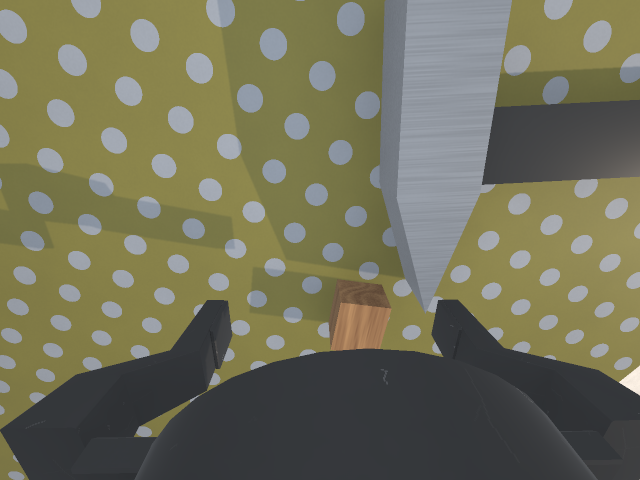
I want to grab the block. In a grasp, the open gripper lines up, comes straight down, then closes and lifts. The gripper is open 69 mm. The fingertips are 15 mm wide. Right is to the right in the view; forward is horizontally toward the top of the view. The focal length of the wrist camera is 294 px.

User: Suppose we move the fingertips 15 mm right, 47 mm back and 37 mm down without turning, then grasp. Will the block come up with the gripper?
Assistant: No.

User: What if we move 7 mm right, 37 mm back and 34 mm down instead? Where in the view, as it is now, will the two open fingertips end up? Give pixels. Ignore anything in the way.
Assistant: [271, 336] and [411, 335]

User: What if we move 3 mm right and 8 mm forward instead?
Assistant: [237, 297] and [447, 297]

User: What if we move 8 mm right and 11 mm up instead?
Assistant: [247, 341] and [474, 340]
